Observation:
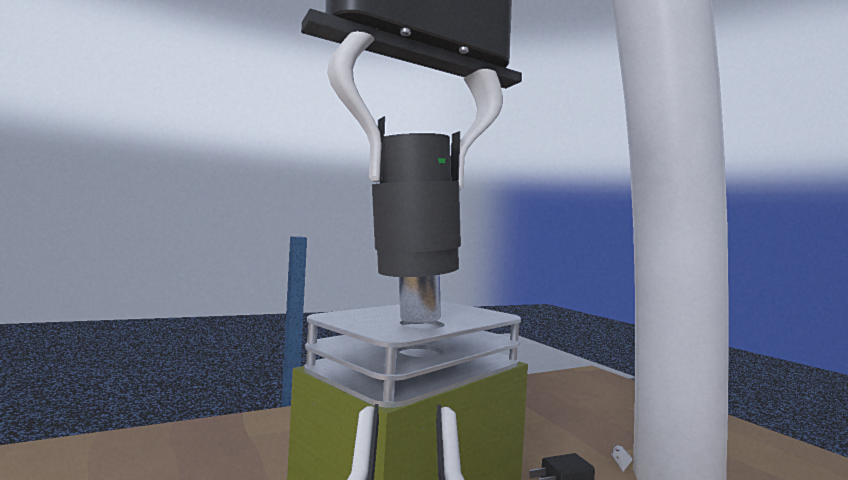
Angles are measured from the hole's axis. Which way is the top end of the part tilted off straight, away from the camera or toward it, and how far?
Toward the camera, 5 degrees

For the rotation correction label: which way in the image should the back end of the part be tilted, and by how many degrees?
Right, 5°

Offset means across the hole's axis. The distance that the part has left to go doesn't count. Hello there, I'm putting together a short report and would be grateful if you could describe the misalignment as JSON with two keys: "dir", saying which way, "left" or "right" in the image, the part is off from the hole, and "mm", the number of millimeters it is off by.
{"dir": "left", "mm": 1.0}

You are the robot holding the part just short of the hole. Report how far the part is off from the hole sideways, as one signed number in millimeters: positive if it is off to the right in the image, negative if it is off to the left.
-1.0 mm

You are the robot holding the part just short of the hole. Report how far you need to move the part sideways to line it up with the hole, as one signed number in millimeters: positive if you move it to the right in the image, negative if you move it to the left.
+1.0 mm
